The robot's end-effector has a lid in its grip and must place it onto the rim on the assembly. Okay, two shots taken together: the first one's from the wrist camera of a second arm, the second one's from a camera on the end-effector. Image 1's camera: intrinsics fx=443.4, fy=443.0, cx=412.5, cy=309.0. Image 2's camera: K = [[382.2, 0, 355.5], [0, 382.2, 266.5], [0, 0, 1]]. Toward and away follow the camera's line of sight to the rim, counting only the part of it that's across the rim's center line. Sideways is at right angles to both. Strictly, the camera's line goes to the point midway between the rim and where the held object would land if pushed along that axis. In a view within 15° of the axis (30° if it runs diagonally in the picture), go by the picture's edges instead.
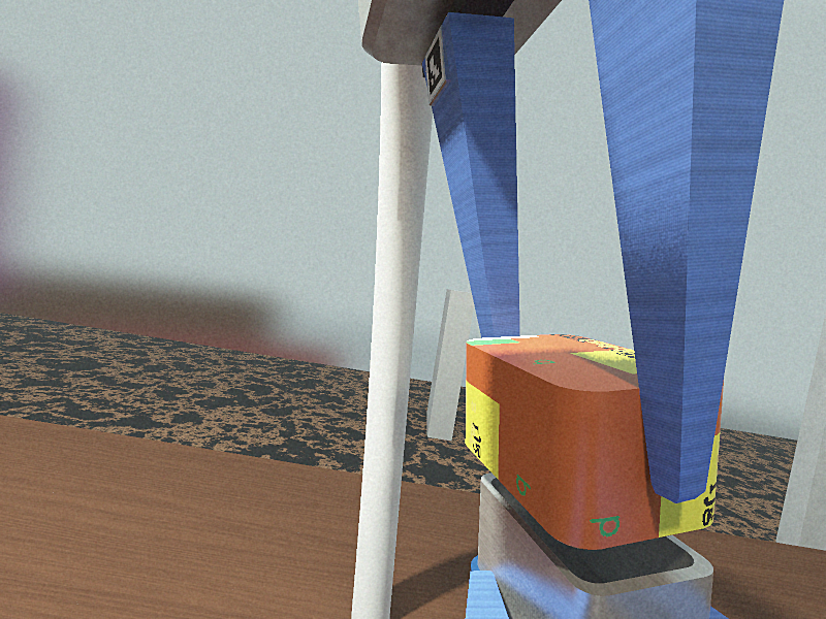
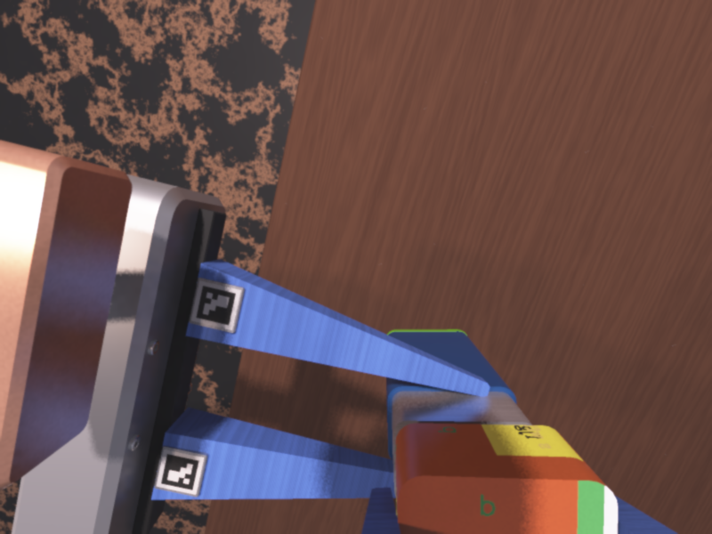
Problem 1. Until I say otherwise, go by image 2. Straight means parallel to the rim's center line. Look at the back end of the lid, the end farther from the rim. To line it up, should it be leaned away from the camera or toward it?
Away
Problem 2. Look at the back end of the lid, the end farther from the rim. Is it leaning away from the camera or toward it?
Toward it
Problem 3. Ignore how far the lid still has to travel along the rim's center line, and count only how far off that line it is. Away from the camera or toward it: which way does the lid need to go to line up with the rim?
away
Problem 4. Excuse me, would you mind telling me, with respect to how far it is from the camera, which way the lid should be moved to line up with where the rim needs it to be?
Farther from the camera
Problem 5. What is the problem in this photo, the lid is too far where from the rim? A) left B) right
B
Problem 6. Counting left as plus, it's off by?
-3 mm
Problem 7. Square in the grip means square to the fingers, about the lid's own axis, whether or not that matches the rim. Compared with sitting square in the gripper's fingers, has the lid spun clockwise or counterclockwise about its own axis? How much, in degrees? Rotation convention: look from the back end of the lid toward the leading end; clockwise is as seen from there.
0°
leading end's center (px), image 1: (567, 472)
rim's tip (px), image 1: (577, 514)
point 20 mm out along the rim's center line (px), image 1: (582, 432)
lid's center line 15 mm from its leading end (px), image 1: (569, 412)
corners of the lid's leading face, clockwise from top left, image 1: (458, 437), (566, 425), (730, 524), (569, 557)
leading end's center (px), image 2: (478, 476)
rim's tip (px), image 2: (464, 463)
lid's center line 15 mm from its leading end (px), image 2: (490, 508)
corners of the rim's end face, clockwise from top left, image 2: (393, 420), (537, 422), (535, 507), (394, 503)
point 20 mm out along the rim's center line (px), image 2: (478, 504)
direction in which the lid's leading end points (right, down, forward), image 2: [0.08, -0.06, 0.99]
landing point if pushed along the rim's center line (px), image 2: (471, 459)
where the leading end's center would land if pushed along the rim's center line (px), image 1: (565, 509)
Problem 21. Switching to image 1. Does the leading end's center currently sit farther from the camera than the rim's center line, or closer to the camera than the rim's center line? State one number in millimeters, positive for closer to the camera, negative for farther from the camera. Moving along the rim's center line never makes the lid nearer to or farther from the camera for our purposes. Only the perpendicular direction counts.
-1
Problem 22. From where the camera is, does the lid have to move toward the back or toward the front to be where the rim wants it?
front
